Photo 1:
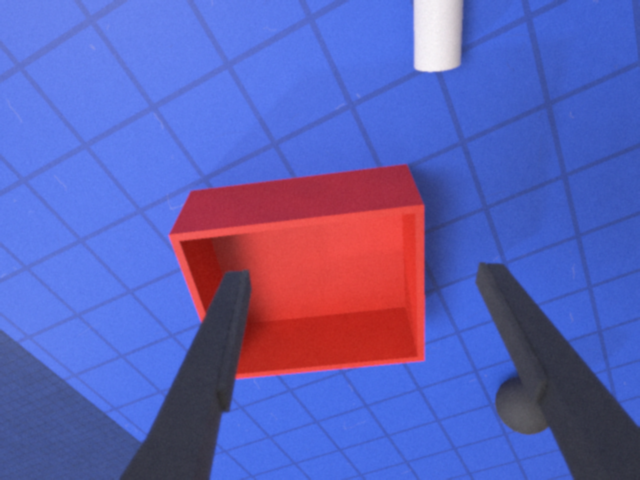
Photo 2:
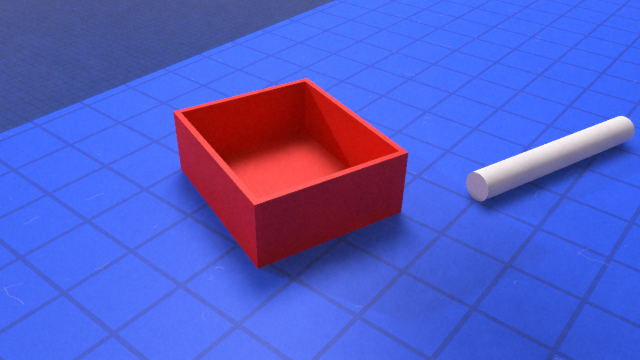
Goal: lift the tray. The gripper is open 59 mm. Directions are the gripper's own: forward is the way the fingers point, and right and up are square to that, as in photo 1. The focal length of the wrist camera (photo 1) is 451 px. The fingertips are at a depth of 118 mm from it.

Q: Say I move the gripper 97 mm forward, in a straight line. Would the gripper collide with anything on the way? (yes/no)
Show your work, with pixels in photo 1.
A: Path of the gripper's tip: (363, 275) to (343, 140)
Height above the table: 139 mm to 42 mm
Nothing is in the way.
Answer: no

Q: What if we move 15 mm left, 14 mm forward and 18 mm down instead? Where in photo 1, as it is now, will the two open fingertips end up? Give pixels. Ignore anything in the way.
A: (215, 296) and (405, 290)

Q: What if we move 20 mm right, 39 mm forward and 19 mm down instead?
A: (325, 251) and (491, 246)

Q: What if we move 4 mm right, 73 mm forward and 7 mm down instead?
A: (282, 181) and (428, 176)

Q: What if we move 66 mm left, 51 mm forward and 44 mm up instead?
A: (39, 67) and (232, 61)

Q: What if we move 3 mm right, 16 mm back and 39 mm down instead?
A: (271, 422) and (483, 416)

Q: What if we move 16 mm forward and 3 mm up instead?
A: (256, 234) and (461, 227)

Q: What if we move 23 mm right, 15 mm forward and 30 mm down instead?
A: (336, 319) and (517, 314)
